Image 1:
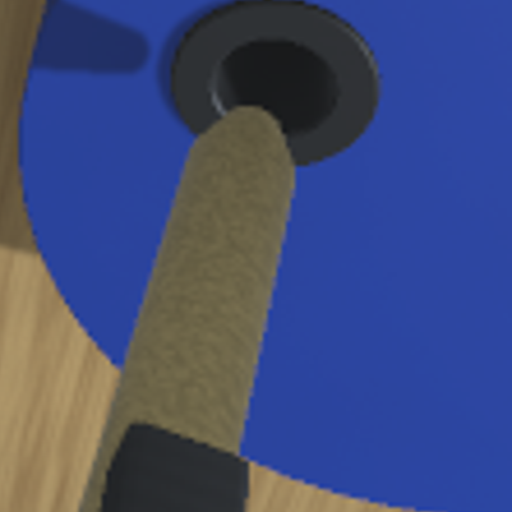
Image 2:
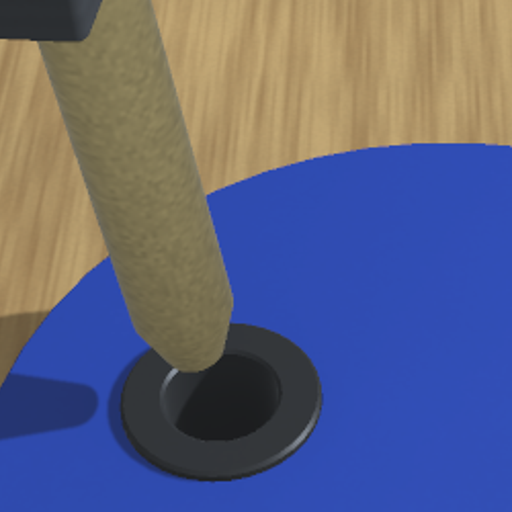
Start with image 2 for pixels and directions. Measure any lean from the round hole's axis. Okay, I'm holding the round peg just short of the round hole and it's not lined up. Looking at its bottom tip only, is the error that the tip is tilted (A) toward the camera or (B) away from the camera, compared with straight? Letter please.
A
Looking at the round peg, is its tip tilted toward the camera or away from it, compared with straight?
toward
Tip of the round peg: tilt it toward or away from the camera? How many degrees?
Away, 2°
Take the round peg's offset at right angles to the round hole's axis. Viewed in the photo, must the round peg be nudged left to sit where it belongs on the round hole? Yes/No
No
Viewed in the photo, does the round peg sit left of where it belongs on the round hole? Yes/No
Yes
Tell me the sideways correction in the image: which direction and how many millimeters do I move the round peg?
Right, 2 mm
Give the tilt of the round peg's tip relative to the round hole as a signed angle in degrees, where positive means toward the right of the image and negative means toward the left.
+7°
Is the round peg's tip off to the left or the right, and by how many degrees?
The right, 7°
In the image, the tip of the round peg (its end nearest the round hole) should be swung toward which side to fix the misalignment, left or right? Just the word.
left
